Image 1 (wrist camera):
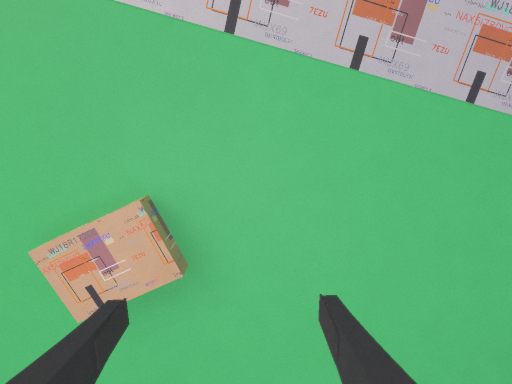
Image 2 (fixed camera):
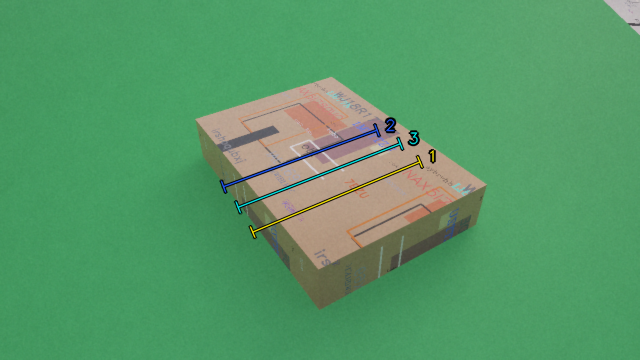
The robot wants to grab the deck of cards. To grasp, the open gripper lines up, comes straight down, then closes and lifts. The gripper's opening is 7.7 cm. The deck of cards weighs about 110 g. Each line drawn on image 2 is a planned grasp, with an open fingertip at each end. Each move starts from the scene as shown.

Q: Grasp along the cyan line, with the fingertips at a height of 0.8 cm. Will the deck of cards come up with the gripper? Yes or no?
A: Yes

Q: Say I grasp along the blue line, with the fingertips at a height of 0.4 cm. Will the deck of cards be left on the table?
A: No.
